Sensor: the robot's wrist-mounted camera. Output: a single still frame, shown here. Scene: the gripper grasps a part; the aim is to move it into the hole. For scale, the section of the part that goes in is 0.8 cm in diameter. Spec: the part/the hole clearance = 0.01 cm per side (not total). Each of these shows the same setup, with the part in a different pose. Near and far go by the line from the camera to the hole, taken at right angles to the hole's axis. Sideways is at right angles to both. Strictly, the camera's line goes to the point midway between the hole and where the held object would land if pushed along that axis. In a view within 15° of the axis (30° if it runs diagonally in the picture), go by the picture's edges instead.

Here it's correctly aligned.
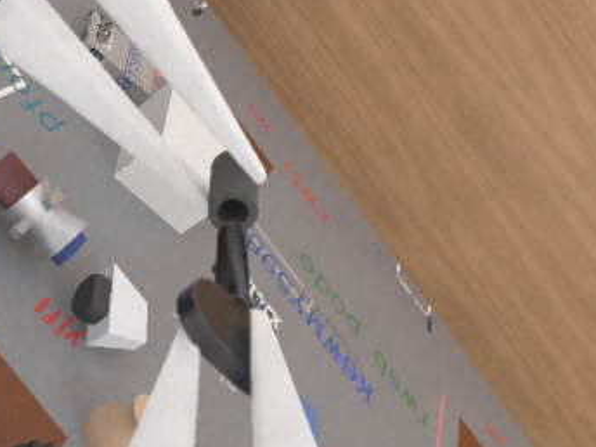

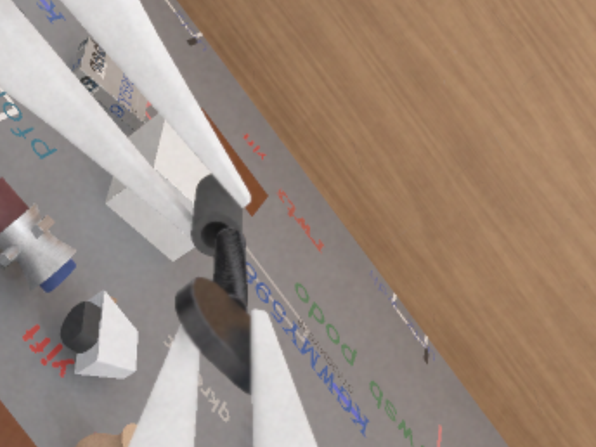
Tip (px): x=230, y=241
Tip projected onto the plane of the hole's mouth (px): x=230, y=228

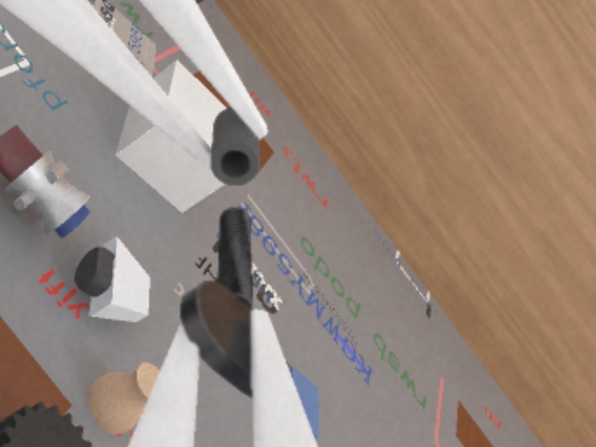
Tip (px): x=235, y=218
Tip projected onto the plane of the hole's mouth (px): x=235, y=179

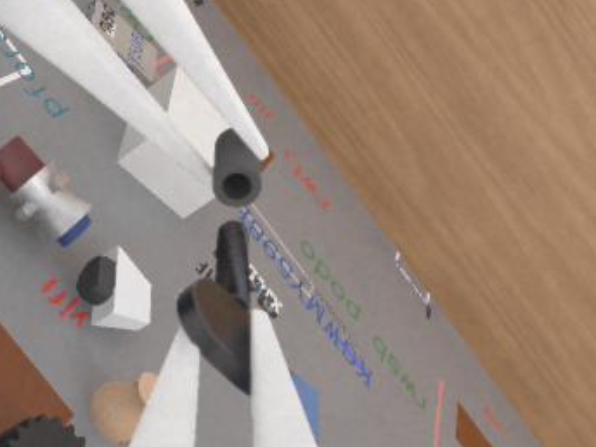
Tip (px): x=232, y=233
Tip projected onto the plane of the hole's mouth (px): x=233, y=194

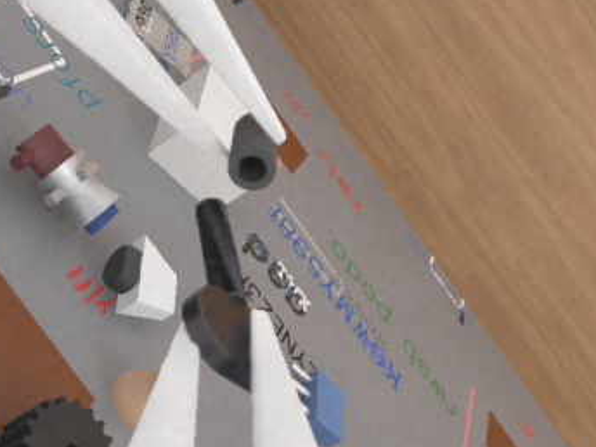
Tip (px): x=210, y=208
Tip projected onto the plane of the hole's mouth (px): x=218, y=165

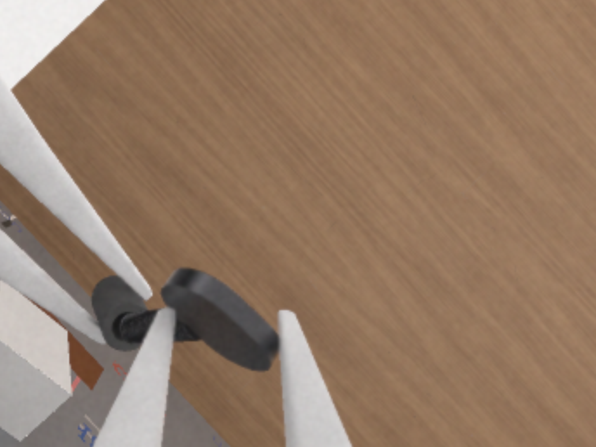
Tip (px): x=133, y=328
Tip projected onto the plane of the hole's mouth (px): x=127, y=314

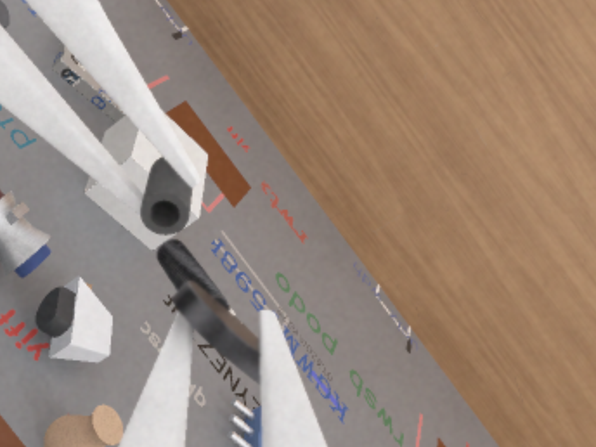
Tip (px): x=171, y=252
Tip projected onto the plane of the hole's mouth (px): x=176, y=217

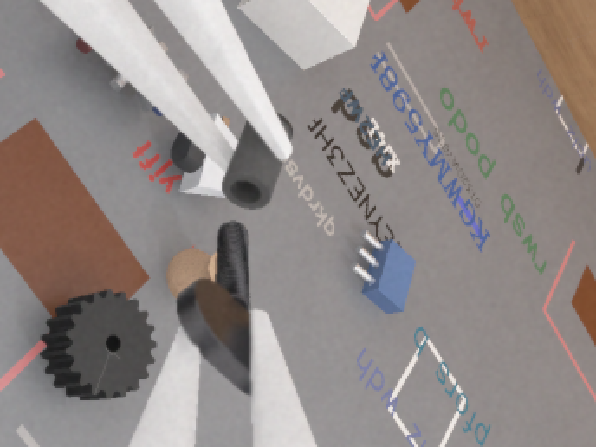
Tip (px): x=232, y=234
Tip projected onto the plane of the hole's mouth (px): x=246, y=197
